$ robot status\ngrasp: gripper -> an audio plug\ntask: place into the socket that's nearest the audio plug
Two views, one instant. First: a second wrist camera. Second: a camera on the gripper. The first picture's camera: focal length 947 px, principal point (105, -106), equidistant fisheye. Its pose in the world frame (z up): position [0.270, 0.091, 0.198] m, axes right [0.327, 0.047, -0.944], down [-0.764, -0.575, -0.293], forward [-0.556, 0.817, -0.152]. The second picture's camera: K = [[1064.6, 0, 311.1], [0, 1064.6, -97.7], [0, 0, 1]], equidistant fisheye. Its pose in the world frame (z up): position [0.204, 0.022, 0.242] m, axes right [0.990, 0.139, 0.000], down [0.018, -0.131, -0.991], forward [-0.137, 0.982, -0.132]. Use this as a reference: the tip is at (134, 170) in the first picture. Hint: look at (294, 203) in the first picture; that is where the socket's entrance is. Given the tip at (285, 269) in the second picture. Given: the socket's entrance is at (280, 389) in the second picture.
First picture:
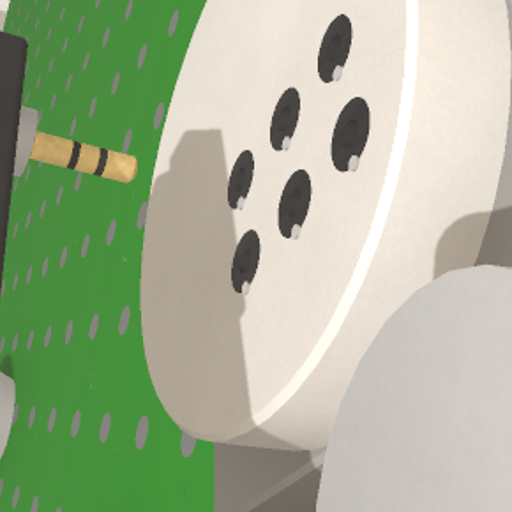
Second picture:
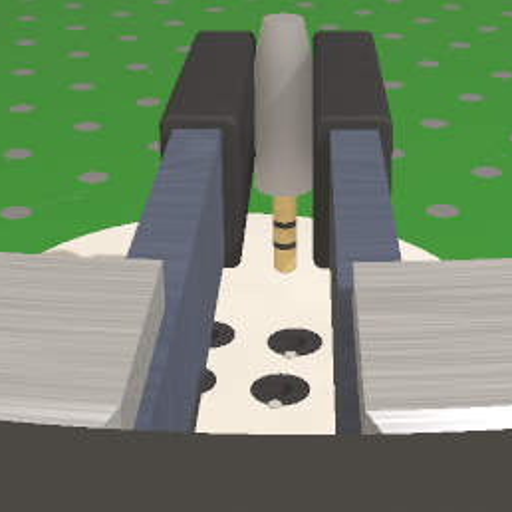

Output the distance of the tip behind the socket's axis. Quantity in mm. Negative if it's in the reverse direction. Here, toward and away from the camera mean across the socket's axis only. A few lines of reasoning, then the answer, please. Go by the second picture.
The second picture: tip at (285, 269), socket at (280, 389)
The first picture: tip at (134, 170), socket at (294, 203)
Let g be the gap along the axis, d the offset away from the second picture's camera, and s the offset to the right in the second picture
s ≈ 1.0 mm
In the second picture it looks 18.4 mm out along the axis: 0.83 g + 0.56 d = 18.4
In the first picture it looks 0.4 mm across the axis (down is positive): -0.65 d - 0.76 s = 0.4
Solving: g = 23.4 mm, d = -1.8 mm
Final answer: -1.8
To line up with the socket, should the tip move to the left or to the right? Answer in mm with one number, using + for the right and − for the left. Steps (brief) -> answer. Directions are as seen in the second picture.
Tip at (285, 269), socket at (280, 389)
Gap along the axis ≈ 23.4 mm
Pushed straight in, it lands at (286, 395)
Its miss has a component of 6.4 px to the right
Scale that way ≈ 6.24 px/mm
Offset = 6.4 / 6.24 = 1.0 mm
Final answer: -1.0
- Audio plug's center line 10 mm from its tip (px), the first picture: (58, 151)
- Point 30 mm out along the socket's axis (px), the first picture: (82, 154)
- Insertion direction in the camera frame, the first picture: [0.94, 0.29, 0.15]
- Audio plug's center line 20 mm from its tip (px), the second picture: (284, 147)
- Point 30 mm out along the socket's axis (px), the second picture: (278, 225)
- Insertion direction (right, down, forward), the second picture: [0.00, 0.99, 0.13]
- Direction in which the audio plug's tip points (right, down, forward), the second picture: [0.00, 0.99, 0.13]
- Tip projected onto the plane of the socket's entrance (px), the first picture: (299, 207)
